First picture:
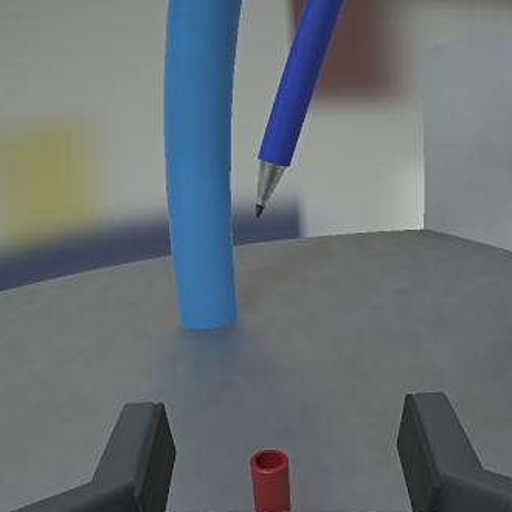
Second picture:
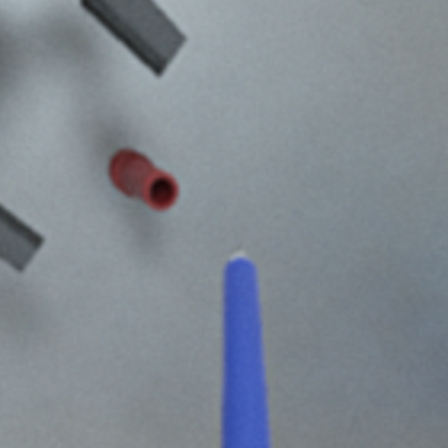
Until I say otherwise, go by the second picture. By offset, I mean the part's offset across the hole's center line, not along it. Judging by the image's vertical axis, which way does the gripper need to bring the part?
Up

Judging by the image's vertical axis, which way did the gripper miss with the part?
Down

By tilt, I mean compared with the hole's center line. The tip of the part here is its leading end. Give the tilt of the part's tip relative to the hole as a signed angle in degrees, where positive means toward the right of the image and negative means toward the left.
+19°

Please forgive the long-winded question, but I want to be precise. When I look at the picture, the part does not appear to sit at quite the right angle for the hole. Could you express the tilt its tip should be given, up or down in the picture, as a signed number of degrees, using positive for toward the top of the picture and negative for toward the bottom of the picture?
-9°
